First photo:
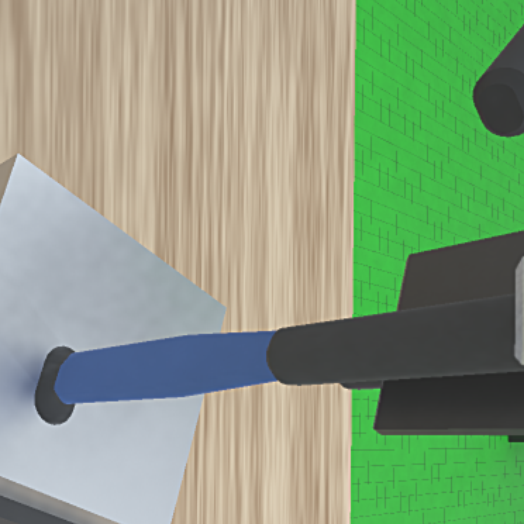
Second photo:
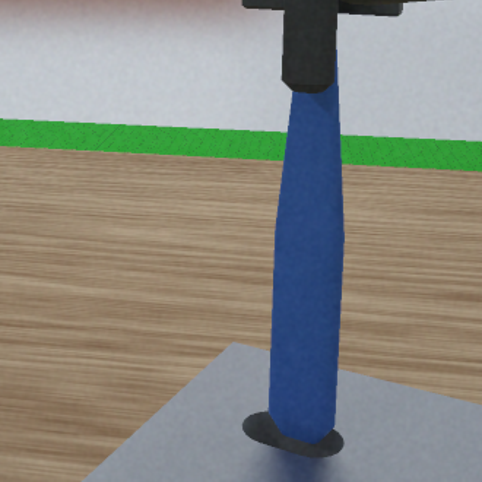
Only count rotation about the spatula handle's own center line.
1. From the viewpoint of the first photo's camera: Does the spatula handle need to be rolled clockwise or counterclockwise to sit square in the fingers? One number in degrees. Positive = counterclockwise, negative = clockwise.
21
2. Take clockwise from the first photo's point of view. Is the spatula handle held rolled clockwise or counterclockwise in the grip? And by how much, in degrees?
clockwise, 21 degrees
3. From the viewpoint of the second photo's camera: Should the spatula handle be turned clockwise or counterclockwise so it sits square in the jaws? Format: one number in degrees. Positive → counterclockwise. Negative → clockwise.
21
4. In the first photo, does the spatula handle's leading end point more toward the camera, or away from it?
away
